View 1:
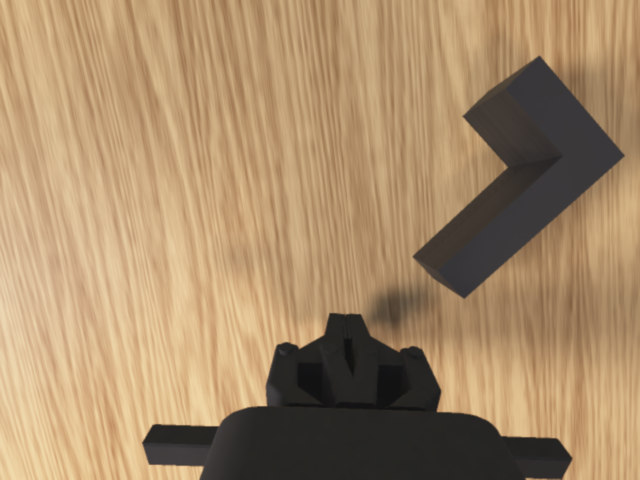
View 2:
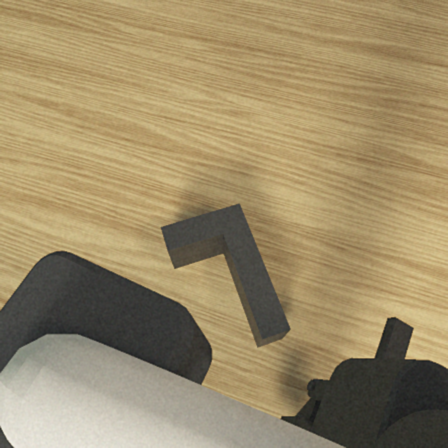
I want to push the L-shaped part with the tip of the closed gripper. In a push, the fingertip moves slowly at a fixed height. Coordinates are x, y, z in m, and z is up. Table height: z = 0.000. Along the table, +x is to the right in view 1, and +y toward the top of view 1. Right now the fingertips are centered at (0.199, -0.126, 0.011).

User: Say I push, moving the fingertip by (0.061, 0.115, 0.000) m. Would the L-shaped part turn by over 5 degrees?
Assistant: Yes.

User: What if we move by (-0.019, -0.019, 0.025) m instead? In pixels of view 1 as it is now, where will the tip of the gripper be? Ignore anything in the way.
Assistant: (293, 421)
